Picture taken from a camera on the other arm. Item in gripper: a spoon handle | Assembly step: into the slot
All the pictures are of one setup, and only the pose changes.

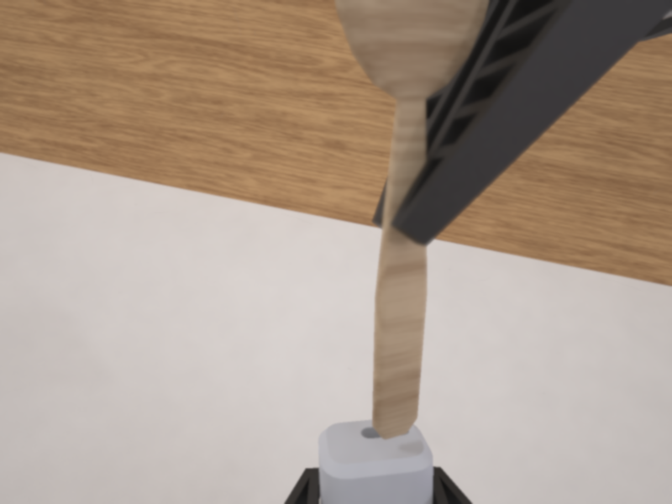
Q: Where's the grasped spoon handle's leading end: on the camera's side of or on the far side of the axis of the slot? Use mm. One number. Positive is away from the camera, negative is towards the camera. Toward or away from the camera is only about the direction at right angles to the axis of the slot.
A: -6

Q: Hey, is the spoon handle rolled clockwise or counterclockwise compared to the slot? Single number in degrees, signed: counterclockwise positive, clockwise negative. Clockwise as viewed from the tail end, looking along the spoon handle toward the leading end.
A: 12

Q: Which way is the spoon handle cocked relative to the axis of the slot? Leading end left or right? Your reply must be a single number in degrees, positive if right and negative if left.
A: -2

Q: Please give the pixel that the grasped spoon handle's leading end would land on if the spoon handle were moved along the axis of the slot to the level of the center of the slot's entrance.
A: (394, 447)

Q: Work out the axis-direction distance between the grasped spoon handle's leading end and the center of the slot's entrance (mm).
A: 4

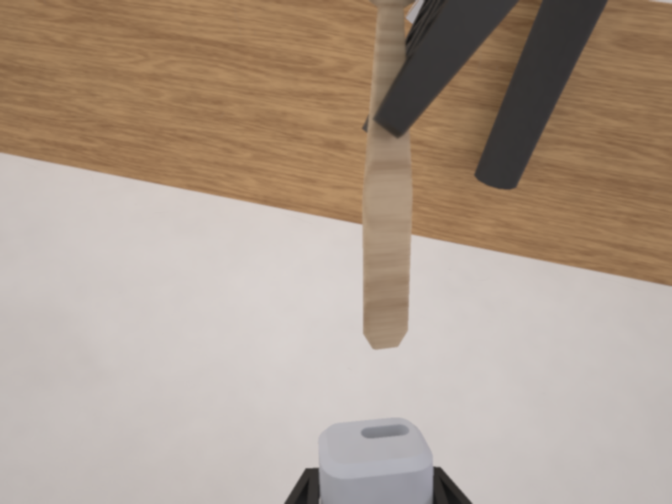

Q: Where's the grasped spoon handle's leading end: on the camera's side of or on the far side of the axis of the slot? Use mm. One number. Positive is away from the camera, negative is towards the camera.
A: 0

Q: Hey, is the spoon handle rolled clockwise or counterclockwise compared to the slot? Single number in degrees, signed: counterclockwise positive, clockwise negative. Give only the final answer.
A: 5

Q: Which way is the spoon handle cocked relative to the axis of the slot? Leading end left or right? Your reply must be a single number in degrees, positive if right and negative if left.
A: -1

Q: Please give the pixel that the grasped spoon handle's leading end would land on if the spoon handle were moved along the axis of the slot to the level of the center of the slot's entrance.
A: (385, 431)

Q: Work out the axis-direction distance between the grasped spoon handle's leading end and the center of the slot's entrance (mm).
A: 23

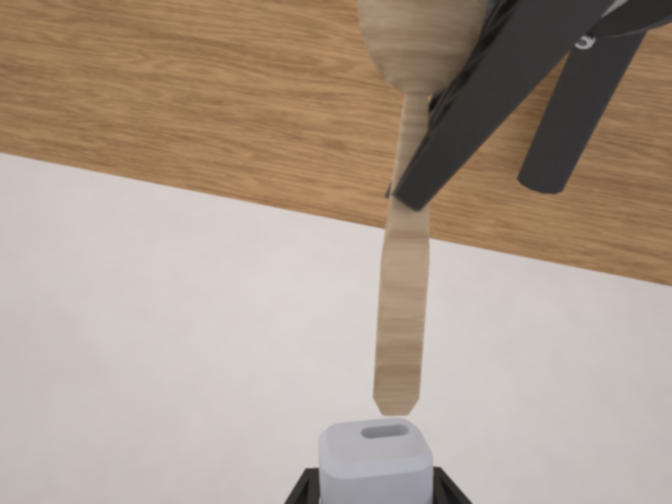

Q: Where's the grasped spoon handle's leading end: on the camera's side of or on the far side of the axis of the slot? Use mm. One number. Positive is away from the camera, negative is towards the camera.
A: -4

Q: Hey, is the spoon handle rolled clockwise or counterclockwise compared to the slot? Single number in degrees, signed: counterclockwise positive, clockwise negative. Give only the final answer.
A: 0

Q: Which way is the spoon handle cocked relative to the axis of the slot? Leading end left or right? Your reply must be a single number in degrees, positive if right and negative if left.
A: -4

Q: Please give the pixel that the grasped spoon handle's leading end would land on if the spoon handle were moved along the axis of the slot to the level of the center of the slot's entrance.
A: (395, 441)

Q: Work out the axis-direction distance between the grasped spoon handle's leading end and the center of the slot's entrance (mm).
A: 7

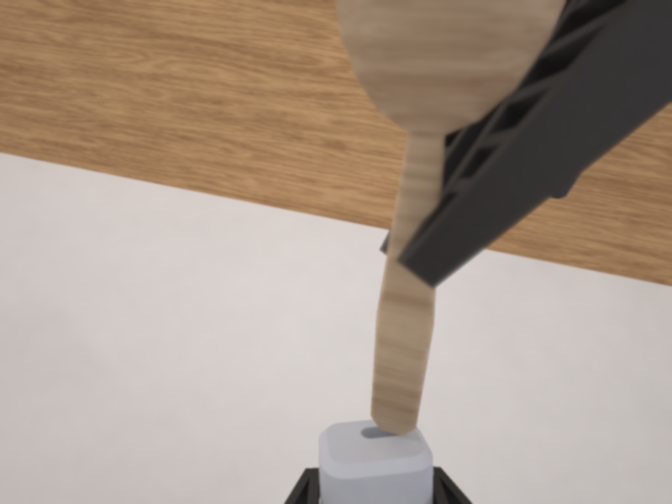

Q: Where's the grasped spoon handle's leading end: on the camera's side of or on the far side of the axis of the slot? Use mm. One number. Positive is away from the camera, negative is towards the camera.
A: -1

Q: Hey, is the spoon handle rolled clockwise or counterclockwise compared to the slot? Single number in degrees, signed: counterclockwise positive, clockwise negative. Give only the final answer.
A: -26

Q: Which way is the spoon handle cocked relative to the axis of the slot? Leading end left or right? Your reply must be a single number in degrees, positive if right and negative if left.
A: -4

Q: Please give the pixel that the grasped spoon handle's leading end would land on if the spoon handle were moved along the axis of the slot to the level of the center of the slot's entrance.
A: (392, 434)

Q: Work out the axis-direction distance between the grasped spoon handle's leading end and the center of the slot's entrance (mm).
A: 2

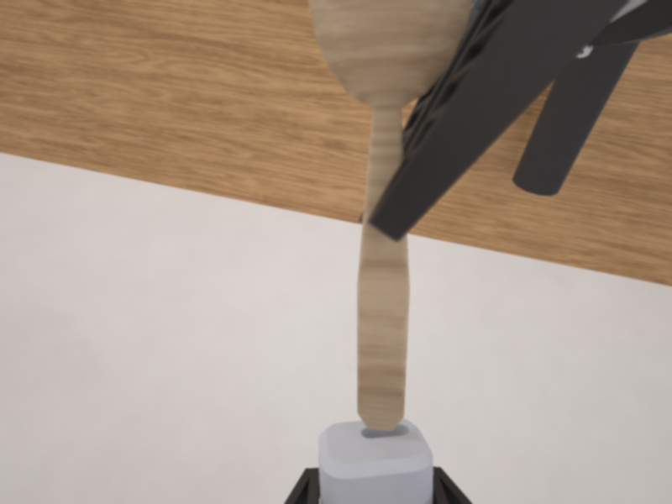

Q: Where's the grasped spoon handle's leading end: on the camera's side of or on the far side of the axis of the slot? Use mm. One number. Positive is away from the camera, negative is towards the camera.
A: -3

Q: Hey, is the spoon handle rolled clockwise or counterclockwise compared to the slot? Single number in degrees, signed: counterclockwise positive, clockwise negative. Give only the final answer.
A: -15

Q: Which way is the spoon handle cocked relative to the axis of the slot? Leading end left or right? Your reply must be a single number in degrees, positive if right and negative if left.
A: -1

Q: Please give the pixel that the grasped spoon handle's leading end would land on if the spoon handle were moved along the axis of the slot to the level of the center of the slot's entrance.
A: (380, 438)

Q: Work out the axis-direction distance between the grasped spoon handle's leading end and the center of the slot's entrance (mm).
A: 3

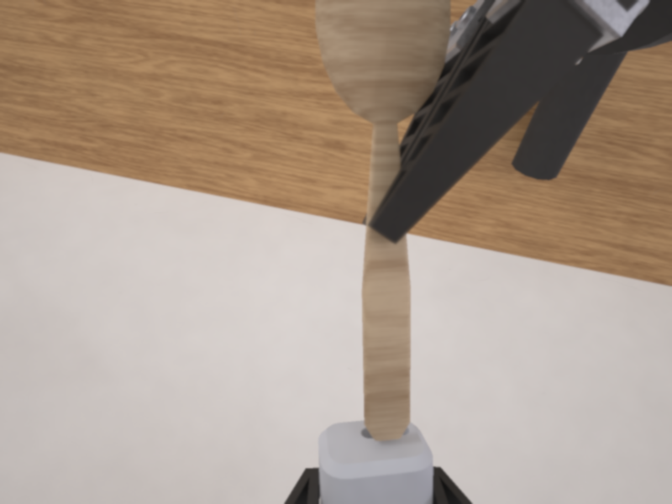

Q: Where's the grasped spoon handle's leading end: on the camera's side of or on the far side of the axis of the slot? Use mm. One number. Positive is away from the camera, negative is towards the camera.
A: -4

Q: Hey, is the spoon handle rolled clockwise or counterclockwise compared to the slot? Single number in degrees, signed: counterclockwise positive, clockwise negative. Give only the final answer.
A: 0

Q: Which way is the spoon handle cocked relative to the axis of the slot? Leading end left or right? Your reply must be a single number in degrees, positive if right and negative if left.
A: 0

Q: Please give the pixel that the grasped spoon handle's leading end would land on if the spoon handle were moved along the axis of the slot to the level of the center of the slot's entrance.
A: (387, 441)

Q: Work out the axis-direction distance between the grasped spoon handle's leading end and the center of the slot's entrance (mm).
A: 1

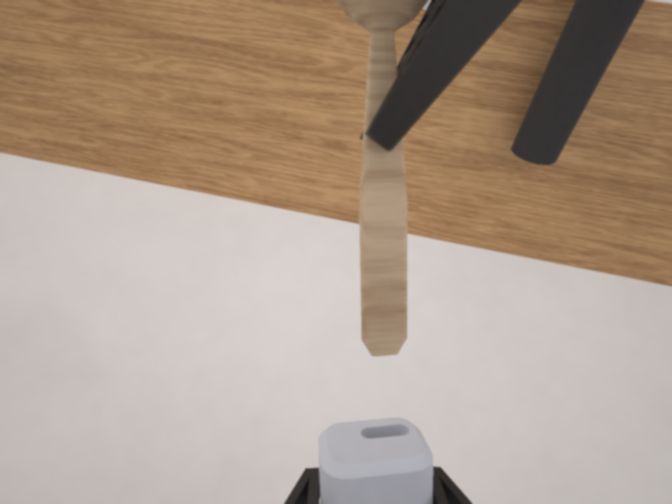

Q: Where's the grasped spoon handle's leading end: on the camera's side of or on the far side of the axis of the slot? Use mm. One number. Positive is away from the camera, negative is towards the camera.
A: 0

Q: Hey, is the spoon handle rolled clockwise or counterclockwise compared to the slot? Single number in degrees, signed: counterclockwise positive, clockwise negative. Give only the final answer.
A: 0

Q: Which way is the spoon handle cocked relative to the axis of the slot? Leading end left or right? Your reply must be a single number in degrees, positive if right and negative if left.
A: 0

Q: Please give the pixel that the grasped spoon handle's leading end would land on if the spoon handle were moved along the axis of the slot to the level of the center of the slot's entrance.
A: (385, 431)

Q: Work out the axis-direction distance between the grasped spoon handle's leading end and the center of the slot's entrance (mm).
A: 21

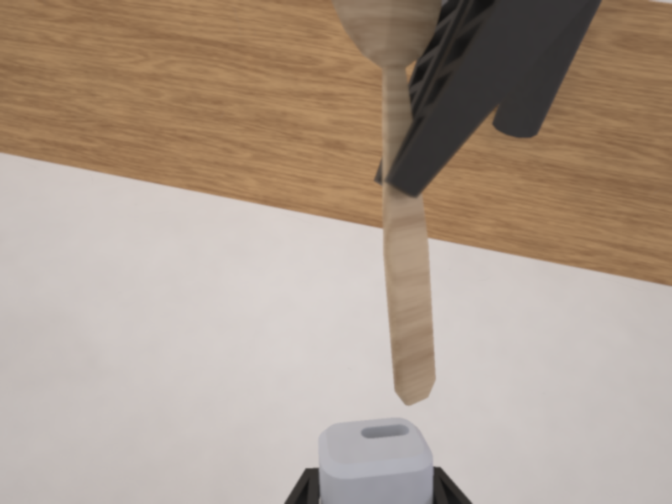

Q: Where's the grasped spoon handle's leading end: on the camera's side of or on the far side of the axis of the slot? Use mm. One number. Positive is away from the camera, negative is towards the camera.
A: -3

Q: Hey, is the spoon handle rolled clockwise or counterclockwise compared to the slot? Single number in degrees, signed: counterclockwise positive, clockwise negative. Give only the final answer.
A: 20

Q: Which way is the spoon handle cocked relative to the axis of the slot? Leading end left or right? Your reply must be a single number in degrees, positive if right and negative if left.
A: 4

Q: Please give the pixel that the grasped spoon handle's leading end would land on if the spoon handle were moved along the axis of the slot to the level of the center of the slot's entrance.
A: (416, 441)

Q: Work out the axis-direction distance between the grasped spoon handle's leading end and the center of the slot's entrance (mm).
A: 11
